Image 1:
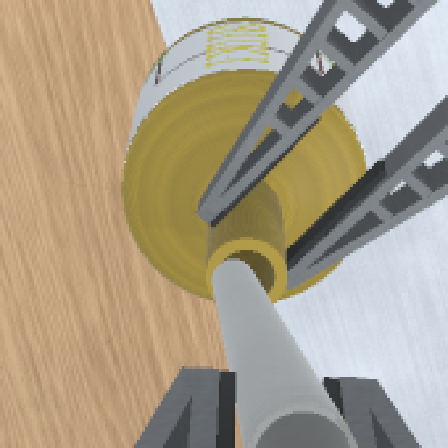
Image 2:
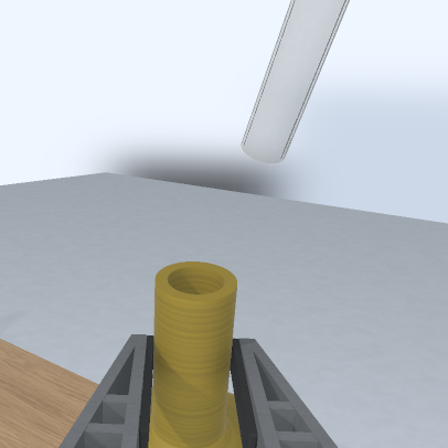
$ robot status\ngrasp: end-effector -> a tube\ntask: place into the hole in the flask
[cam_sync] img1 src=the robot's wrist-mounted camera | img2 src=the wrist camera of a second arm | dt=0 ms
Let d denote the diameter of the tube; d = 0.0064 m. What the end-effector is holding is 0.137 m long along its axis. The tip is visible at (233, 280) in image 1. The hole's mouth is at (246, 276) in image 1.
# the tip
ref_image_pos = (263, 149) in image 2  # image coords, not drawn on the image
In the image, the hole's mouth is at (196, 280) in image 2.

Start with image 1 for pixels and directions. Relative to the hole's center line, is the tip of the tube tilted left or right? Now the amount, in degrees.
Left, 1.9°

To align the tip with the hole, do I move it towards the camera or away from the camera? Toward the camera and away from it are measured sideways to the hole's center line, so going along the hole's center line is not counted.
Away

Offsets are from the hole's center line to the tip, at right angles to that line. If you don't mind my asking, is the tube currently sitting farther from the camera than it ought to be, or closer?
closer

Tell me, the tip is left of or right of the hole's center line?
Left

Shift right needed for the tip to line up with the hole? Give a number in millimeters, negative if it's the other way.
2.0

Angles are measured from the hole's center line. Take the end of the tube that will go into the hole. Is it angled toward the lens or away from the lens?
Away from the lens

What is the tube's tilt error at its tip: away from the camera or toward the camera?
The tip is off by 19.0° away from the camera.
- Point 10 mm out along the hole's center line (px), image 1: (246, 301)
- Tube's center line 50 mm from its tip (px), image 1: (245, 312)
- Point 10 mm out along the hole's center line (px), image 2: (199, 225)
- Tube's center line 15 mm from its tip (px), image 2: (301, 48)
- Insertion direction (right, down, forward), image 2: [0.00, 0.89, 0.46]
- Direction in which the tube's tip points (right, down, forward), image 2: [-0.18, 0.71, 0.68]
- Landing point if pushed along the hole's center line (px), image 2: (248, 299)
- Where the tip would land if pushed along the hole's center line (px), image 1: (233, 222)

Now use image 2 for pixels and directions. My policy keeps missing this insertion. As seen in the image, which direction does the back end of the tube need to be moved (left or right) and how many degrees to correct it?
Left, 12.6 degrees
